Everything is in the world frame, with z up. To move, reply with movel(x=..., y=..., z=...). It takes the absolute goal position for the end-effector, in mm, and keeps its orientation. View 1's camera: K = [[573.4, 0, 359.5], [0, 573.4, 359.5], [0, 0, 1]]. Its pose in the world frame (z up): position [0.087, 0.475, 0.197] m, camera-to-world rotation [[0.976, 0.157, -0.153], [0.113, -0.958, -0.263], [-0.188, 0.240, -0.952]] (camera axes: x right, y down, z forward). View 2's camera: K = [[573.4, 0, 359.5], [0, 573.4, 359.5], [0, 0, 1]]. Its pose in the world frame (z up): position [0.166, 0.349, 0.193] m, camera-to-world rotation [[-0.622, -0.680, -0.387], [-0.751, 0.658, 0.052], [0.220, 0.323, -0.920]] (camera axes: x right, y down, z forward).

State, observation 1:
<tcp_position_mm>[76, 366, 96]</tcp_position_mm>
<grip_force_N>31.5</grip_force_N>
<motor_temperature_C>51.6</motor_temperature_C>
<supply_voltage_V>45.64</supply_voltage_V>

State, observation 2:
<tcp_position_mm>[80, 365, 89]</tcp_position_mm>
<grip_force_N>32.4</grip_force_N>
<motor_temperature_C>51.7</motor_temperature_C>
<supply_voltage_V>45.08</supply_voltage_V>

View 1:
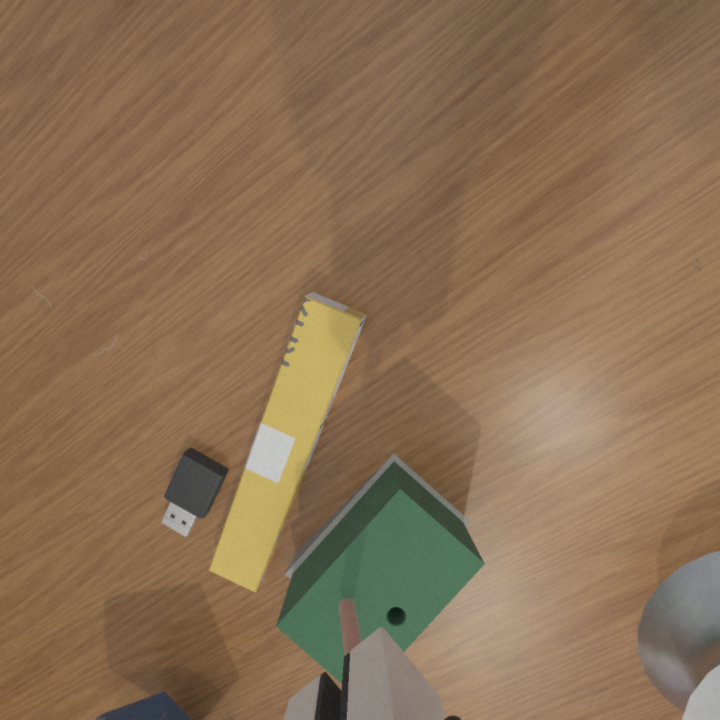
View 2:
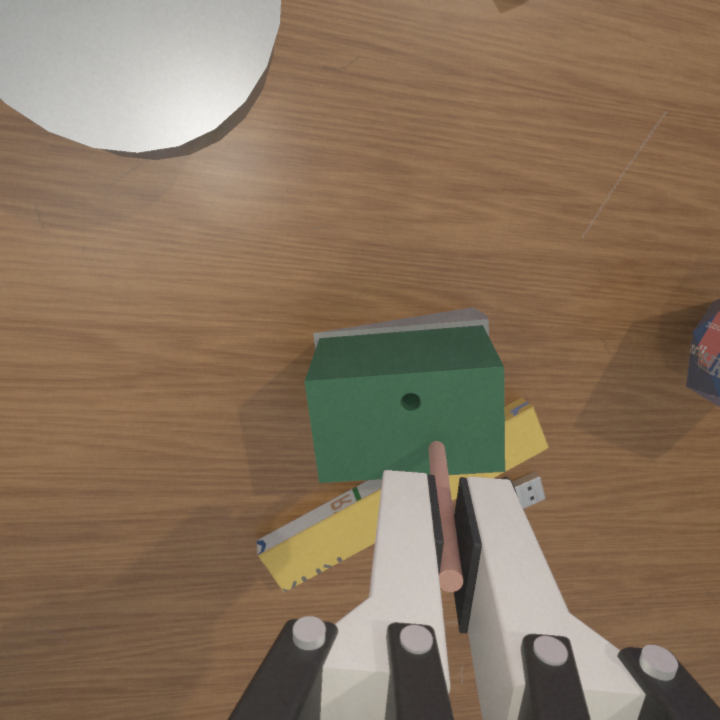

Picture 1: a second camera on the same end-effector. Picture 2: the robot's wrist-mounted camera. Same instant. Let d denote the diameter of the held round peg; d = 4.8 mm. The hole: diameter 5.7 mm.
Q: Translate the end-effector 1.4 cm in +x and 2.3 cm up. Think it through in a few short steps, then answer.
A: Now at [80, 365, 89]
Move by [14, 0, 23]
x: 80 + 14 = 94
y: 365 + 0 = 365
z: 89 + 23 = 112
So: movel(x=94, y=365, z=112)

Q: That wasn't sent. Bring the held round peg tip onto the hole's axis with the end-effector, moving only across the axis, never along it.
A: movel(x=95, y=362, z=87)

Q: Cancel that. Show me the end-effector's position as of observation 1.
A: [76, 366, 96]
